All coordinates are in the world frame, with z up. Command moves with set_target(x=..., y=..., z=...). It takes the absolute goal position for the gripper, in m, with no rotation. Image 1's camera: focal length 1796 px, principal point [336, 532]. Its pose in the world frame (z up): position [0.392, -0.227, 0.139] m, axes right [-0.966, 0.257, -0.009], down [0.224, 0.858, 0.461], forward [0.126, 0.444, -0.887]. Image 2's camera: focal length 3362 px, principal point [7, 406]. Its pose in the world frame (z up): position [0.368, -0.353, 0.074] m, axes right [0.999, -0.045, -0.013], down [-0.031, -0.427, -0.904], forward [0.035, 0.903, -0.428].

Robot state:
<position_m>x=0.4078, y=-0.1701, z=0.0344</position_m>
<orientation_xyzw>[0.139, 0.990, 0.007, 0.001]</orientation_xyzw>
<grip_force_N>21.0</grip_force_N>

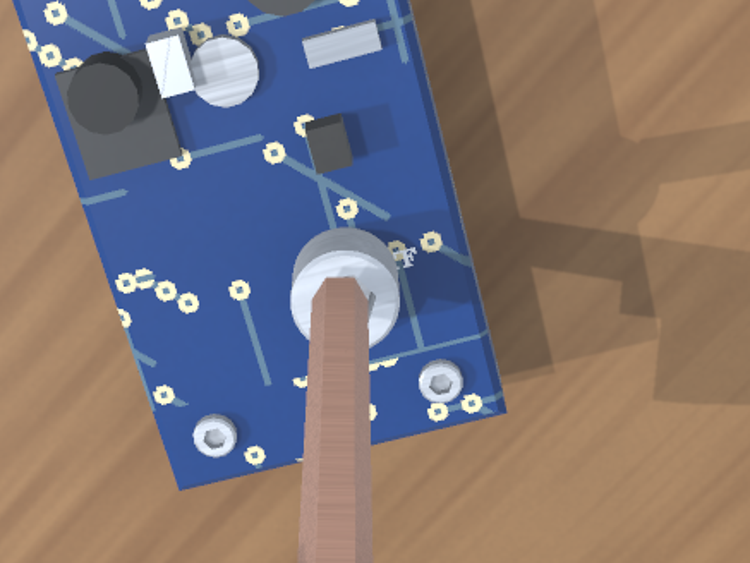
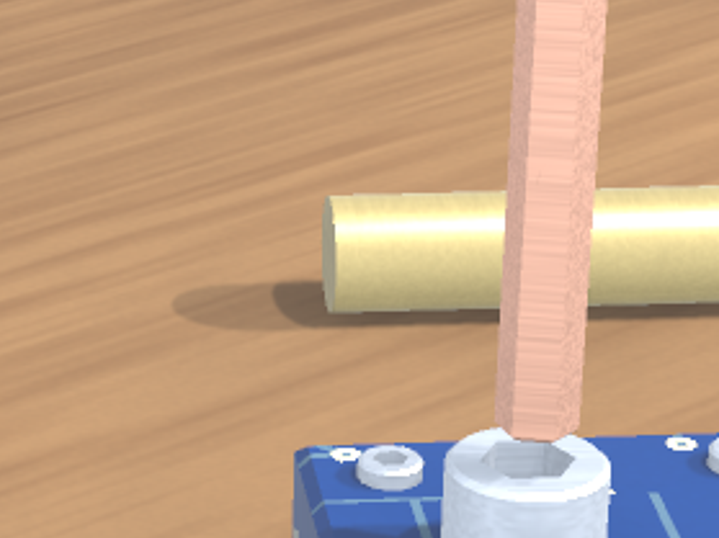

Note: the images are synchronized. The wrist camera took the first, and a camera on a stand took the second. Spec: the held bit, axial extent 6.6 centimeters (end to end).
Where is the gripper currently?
x=0.4078, y=-0.1701, z=0.0344
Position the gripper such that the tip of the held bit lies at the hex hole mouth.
set_target(x=0.4078, y=-0.1685, z=0.0316)
